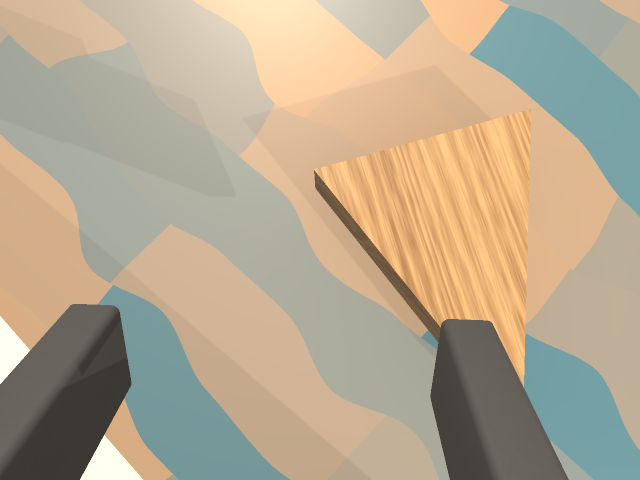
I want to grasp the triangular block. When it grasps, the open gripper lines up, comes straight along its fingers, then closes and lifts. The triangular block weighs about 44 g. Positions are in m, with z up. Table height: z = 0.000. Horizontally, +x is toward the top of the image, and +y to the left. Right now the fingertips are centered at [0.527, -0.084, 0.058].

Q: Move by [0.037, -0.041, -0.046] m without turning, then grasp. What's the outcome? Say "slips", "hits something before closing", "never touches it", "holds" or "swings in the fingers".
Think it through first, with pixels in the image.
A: Open fingertips: [312, 227] and [525, 235]
Their height above the table: 0.013 m
Way in: clear.
The fingers overlap it by 0.019 m from their tips.
Width at the pads: 0.059 m
Once gripped, the pads press on it about 20° from head-on.
Weight: about 44 g
Center of mass: [446, 235]
The pads can hold that.
Answer: holds

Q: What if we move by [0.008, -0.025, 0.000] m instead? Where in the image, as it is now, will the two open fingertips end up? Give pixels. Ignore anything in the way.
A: [240, 310] and [544, 322]
